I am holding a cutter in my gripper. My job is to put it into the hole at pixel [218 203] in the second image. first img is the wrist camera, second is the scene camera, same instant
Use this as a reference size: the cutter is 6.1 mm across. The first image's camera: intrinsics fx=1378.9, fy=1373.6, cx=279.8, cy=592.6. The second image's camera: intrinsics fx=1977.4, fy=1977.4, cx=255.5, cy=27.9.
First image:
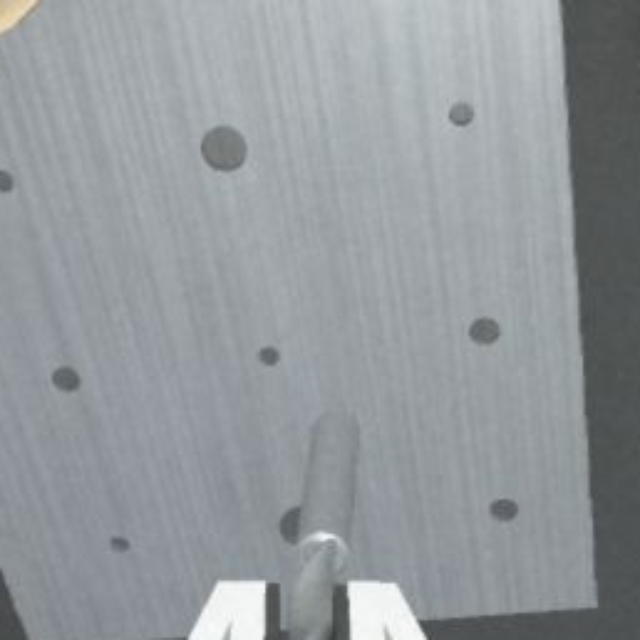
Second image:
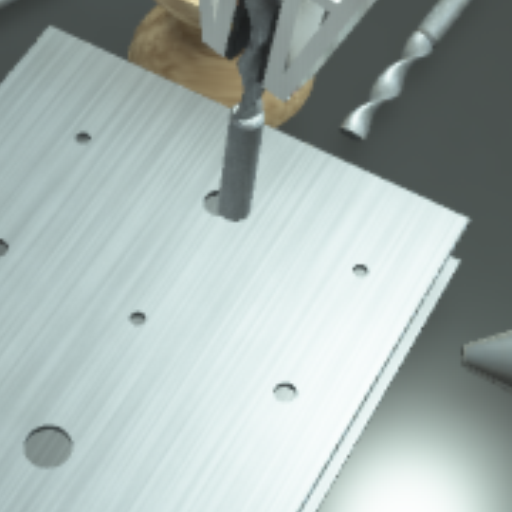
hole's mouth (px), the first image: [223, 149]
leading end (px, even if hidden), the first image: [336, 429]
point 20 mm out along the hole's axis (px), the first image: [201, 208]
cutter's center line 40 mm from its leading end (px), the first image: [314, 630]
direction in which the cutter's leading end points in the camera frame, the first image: [0.09, -0.61, 0.79]
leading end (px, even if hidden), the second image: [233, 209]
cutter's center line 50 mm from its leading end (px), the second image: [260, 25]
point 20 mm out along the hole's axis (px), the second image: [223, 142]
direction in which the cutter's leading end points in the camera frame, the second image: [-0.09, 0.67, 0.74]
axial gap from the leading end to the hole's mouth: 36.2 mm
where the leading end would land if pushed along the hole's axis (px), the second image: [223, 320]
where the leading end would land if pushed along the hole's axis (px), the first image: [355, 296]

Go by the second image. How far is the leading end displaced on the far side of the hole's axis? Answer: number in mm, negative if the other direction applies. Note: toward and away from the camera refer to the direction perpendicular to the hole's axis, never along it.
-28.1

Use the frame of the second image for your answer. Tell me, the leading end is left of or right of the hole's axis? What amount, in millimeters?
right, 3.0 mm

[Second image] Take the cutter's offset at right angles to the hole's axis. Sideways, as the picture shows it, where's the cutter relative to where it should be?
Too far right

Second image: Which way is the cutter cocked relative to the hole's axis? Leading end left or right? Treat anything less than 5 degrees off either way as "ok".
ok

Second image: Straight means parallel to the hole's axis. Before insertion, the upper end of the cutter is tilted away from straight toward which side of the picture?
Right

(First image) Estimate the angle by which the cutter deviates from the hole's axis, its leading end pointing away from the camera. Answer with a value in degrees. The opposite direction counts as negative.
+2

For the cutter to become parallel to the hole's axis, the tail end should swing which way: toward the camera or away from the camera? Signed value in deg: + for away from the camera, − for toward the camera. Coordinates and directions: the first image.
+2
